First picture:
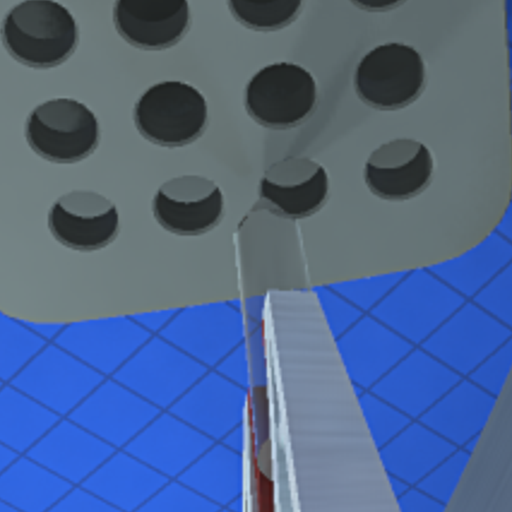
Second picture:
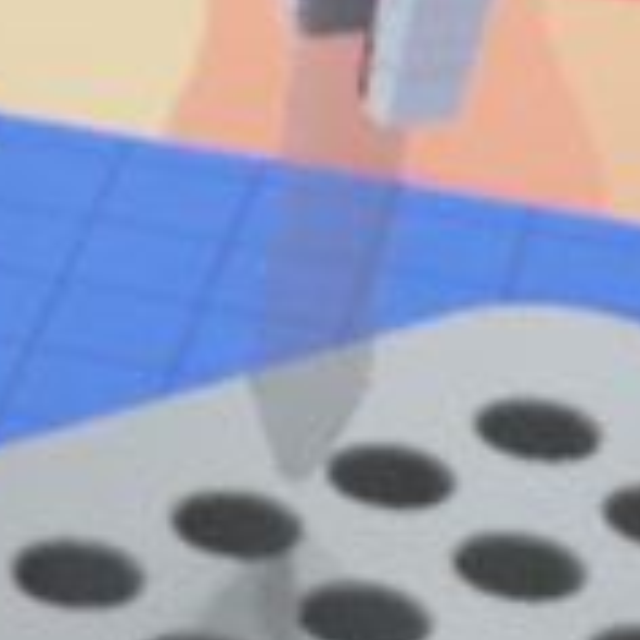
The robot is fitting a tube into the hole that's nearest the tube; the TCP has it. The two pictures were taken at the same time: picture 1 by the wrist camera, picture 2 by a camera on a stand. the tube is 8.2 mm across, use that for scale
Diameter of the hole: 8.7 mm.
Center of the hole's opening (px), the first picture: (295, 188)
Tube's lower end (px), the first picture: (262, 204)
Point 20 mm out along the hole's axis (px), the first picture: (313, 279)
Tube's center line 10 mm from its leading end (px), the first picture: (269, 248)
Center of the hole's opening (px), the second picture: (236, 523)
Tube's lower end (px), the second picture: (293, 475)
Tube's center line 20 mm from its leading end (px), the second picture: (333, 211)
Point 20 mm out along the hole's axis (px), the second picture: (273, 261)
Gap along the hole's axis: 2.7 mm
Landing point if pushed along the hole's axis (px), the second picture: (288, 509)
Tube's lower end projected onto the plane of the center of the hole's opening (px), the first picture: (261, 193)

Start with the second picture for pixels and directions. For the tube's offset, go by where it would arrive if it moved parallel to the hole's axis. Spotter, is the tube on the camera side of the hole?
No

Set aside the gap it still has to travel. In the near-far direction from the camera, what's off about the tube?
It's too far from the camera.

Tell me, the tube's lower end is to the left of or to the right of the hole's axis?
Right

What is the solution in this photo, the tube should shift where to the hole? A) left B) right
A

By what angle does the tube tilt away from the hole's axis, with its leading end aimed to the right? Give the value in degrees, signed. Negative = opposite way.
0
